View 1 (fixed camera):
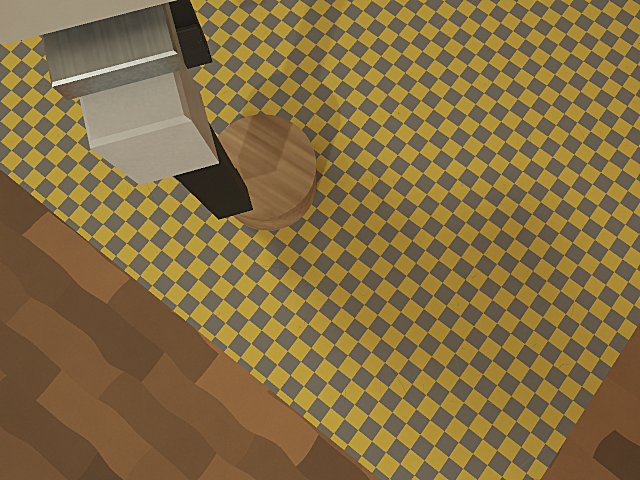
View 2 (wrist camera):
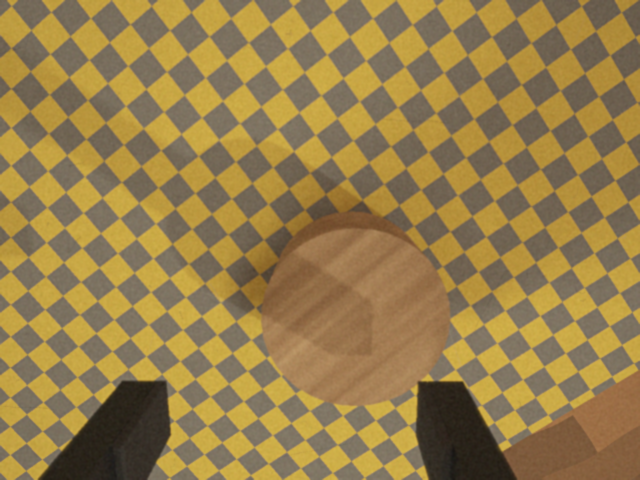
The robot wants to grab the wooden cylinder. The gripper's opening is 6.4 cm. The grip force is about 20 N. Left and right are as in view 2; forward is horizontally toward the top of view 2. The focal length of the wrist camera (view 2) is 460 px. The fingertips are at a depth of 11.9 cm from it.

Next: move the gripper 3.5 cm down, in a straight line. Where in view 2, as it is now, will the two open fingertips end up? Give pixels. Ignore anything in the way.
[204, 348] and [396, 348]

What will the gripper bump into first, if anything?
The wooden cylinder
